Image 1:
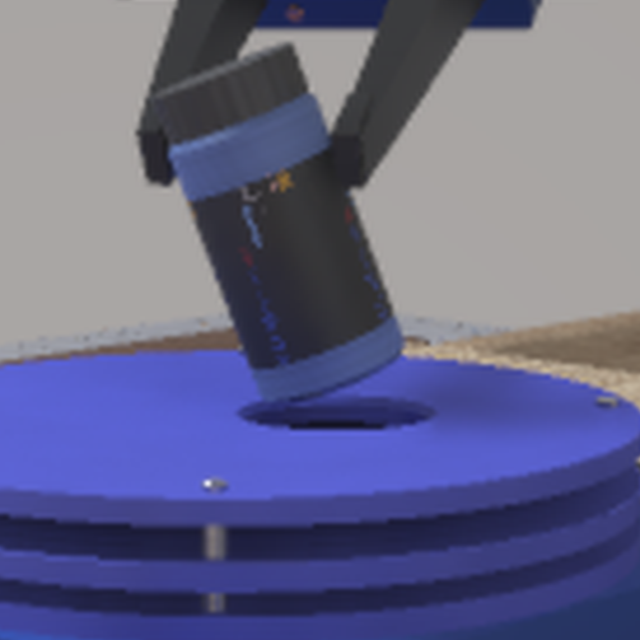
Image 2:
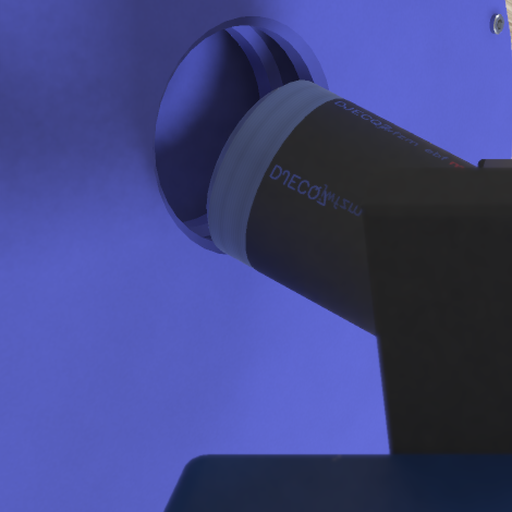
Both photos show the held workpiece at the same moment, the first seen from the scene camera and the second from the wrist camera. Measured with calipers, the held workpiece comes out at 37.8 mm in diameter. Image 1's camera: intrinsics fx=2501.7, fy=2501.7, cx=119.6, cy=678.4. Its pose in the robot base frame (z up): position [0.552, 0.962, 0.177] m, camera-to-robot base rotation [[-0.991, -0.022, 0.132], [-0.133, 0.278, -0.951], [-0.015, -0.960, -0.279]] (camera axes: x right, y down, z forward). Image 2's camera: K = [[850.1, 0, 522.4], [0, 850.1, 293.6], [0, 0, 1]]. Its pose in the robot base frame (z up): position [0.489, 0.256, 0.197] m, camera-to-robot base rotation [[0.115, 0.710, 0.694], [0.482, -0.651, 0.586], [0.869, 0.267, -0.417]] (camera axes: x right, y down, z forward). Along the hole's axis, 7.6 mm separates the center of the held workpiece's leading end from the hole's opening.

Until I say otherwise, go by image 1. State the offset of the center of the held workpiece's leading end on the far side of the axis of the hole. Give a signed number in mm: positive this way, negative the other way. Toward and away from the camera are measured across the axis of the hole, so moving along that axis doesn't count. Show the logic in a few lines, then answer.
Image 1: leading end at [335, 377], hole at [336, 412]
Image 2: leading end at [263, 164], hole at [253, 139]
Let g be the gap along the axis, d the offset away from image 1's camera, and s the offset to the right in image 1
s ≈ -0.1 mm
In image 1 it looks 8.5 mm out along the axis: 0.98 g + 0.18 d = 8.5
In image 2 it looks 4.2 mm across the axis (down is positive): 0.73 d - 0.69 s = 4.2
Solving: g = 7.6 mm, d = 5.7 mm
Answer: 5.7

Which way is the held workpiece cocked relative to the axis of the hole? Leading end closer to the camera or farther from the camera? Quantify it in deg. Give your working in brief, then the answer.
If it were straight, the held workpiece would be seen about 81° from end-on
It's seen about 79° from end-on
Its back end leans 81 - 79 = 2° closer to the camera, so its leading end points farther from the camera
Answer: Farther, 2°
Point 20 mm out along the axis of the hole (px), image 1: [336, 331]
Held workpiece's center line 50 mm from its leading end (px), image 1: [264, 186]
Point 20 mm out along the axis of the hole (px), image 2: [328, 159]
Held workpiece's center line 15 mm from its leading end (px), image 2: [327, 198]
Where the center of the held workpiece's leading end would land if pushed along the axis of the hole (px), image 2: [235, 156]
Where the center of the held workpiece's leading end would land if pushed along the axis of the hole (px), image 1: [335, 408]

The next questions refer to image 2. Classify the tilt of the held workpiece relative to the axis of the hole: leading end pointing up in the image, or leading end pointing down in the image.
Up
